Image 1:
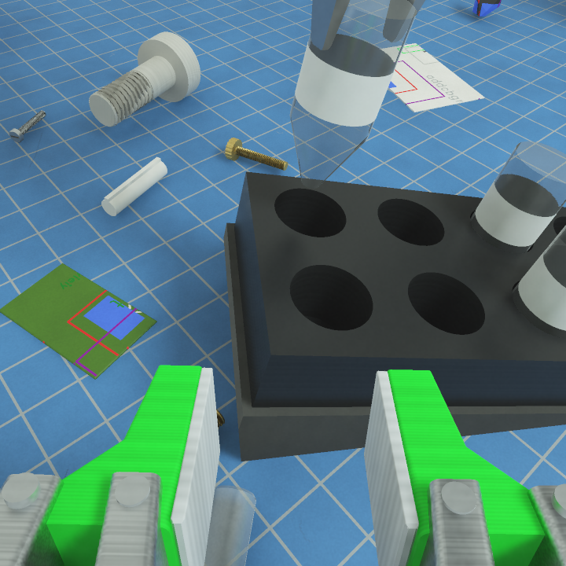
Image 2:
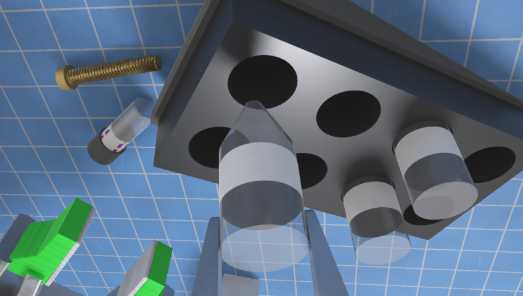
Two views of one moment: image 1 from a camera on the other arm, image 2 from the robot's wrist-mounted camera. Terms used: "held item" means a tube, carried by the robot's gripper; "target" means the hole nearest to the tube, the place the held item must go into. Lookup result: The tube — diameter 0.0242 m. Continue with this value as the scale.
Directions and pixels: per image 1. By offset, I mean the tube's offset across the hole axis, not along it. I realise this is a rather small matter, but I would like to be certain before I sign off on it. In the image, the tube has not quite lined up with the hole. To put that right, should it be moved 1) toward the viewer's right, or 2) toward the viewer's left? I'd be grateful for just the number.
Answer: 1
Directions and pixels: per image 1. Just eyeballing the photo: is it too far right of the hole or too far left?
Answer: It's too far left.
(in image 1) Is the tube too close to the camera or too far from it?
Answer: Too close
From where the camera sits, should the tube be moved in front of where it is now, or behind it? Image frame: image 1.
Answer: behind
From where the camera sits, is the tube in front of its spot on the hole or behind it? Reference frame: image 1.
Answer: in front
